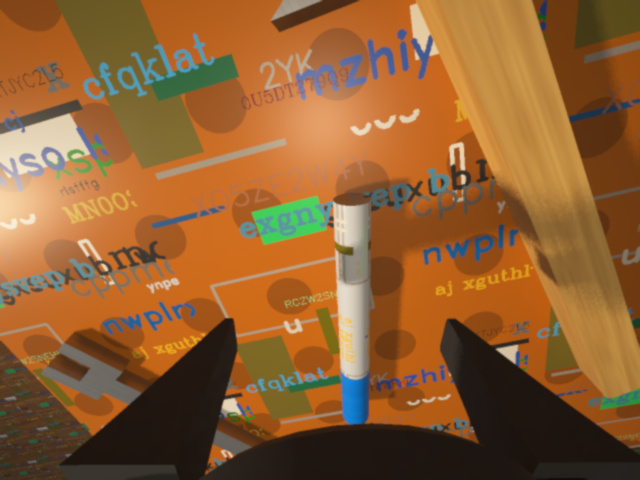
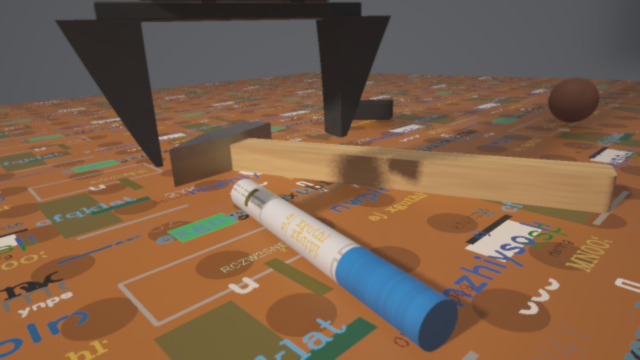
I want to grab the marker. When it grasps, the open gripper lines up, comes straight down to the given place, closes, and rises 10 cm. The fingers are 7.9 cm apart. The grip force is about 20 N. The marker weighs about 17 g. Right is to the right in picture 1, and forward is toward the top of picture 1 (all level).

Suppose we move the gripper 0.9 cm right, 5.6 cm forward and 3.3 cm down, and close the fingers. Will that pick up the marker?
No.
